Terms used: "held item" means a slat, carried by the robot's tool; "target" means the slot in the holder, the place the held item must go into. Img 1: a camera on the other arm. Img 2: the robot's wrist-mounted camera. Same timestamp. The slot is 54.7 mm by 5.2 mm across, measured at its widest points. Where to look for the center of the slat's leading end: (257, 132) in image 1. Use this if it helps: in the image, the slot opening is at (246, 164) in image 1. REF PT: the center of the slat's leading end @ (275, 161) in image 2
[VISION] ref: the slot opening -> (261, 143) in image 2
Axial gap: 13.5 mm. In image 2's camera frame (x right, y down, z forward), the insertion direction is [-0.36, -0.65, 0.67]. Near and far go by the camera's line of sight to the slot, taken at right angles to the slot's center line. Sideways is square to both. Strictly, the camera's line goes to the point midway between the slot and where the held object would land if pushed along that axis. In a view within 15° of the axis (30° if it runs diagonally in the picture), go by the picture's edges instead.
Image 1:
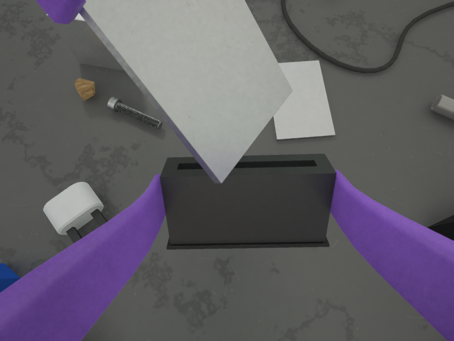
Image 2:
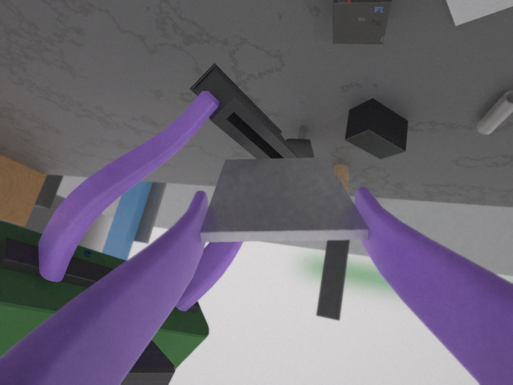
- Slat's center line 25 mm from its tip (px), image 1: (221, 75)
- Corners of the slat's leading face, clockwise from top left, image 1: (285, 92), (292, 90), (221, 183), (215, 183)
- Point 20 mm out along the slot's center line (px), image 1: (246, 116)
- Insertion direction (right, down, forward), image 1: [0.03, 0.87, 0.49]
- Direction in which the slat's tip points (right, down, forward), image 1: [0.54, 0.71, 0.44]
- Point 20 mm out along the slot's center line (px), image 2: (275, 165)
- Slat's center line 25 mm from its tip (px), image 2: (277, 177)
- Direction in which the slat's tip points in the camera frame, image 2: [0.02, -0.38, 0.93]
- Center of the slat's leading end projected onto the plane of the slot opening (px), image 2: (265, 147)
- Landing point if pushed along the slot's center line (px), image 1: (257, 164)
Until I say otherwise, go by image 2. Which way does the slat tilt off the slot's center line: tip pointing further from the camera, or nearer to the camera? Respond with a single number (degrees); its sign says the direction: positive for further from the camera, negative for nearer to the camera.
30
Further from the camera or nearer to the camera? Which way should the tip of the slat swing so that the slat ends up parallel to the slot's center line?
Nearer
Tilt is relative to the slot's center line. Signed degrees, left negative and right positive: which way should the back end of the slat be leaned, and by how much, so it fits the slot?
+8°
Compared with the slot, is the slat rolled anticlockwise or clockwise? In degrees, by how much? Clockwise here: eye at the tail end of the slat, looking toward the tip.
Anticlockwise, 50°
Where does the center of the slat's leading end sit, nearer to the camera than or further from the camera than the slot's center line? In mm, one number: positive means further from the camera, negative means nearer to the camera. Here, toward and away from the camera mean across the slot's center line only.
4.1
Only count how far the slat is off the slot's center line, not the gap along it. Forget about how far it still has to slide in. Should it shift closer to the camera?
Yes
